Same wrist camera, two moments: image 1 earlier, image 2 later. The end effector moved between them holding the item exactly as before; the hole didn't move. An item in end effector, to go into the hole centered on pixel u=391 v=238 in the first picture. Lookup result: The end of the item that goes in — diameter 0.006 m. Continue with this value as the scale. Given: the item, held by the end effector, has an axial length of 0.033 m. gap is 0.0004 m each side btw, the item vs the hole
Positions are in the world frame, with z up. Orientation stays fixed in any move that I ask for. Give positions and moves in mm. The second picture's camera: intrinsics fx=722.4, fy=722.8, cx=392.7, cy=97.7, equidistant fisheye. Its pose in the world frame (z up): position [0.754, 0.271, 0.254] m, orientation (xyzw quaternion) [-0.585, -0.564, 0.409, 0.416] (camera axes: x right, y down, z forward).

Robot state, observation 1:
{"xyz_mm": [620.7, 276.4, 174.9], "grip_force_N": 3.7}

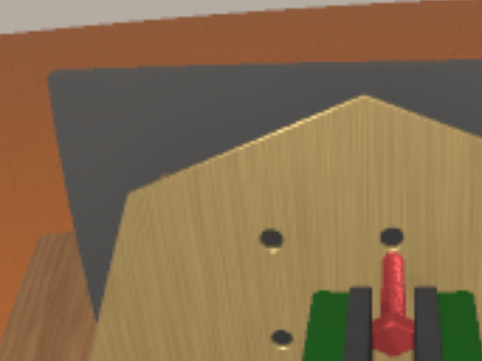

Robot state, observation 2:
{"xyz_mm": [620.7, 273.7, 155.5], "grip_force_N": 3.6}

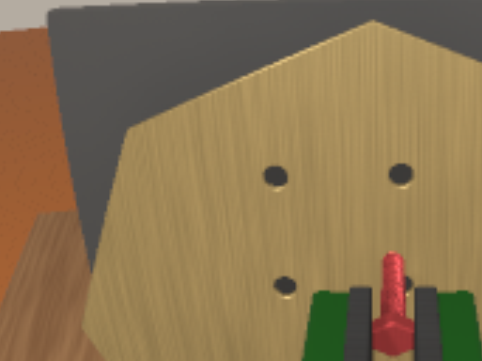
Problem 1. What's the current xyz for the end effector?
[620.7, 273.7, 155.5]
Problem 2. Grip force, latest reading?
3.6 N
